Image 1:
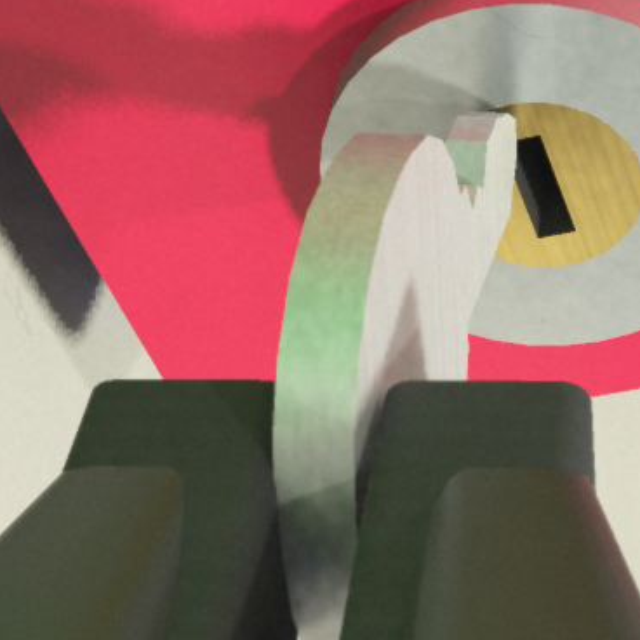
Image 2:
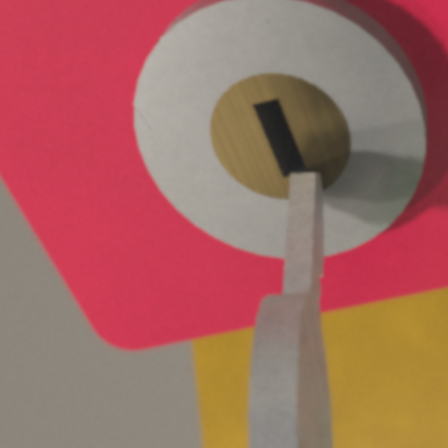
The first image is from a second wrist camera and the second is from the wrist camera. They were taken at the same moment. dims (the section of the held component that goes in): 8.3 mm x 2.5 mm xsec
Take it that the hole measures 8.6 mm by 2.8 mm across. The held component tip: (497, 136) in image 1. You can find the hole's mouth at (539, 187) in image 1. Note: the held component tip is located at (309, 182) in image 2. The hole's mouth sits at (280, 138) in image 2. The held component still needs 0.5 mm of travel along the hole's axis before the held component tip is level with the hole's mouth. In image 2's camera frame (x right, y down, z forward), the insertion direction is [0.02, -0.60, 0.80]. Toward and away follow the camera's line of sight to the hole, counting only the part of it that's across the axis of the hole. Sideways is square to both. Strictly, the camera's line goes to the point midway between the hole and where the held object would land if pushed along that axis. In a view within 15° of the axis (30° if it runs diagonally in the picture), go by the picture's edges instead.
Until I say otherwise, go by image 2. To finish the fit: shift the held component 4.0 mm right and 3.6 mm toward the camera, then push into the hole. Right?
Not yet. That move goes the wrong way. Tilt the held component's back end 9° left and 12° toward the camera, pivoting on its tip. Turn it 14° counterclockwise, as seen from its back end. Move the held component 4.0 mm left and 3.6 mm toward the camera. Then push it straight in.
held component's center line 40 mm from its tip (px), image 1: (341, 485)
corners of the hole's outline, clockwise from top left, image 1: (500, 142), (540, 134), (576, 230), (538, 238)
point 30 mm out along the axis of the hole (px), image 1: (502, 536)
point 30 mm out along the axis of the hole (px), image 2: (218, 317)
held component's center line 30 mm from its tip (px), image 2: (297, 426)
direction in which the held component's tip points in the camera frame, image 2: [-0.06, -0.78, 0.63]
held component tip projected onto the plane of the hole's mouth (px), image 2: (309, 179)
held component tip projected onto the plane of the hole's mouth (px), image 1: (498, 130)

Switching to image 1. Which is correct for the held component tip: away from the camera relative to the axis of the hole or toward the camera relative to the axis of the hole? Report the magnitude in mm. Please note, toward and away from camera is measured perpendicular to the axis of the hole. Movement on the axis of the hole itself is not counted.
toward, 4.4 mm

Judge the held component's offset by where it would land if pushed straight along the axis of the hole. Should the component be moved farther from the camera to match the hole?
Yes
